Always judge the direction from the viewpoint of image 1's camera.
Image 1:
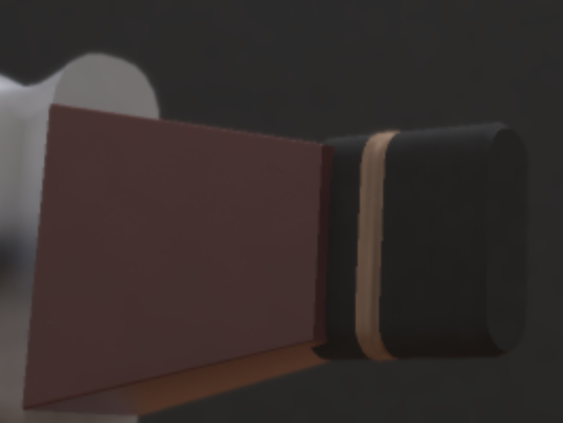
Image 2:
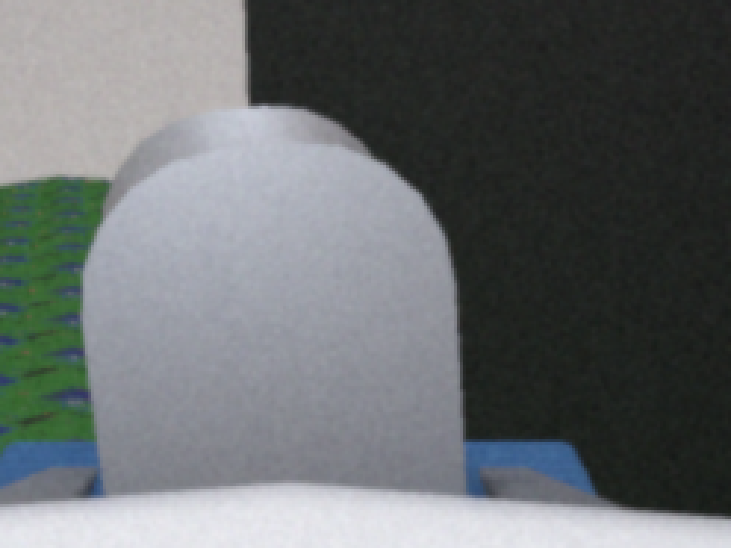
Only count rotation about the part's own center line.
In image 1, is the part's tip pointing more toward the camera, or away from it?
Toward
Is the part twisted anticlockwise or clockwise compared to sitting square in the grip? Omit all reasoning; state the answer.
Clockwise
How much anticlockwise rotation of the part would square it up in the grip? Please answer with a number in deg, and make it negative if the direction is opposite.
5
